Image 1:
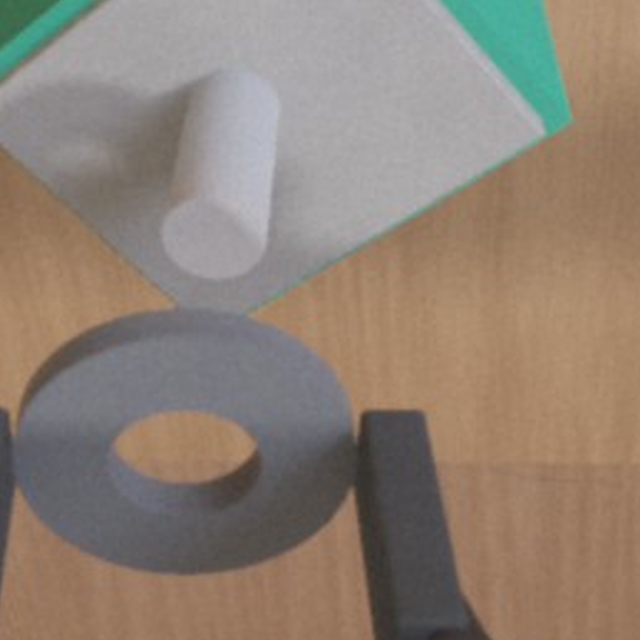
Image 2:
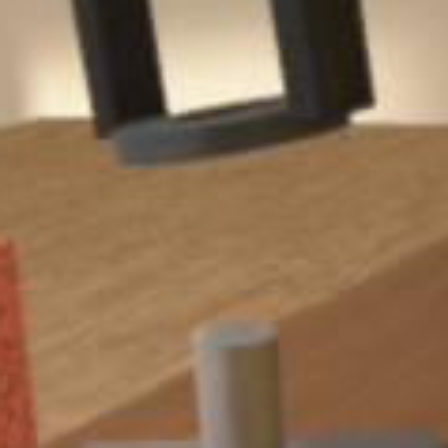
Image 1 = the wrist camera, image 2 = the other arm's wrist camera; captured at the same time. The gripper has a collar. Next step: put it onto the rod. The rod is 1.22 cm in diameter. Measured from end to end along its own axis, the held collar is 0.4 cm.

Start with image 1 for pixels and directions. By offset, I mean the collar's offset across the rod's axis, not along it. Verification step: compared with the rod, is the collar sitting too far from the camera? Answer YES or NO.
YES

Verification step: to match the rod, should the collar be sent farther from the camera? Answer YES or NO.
NO

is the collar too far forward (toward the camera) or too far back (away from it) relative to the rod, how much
too far back, 2.6 mm

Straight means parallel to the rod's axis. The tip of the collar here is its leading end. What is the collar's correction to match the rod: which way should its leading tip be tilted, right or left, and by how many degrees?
Right, 6 degrees
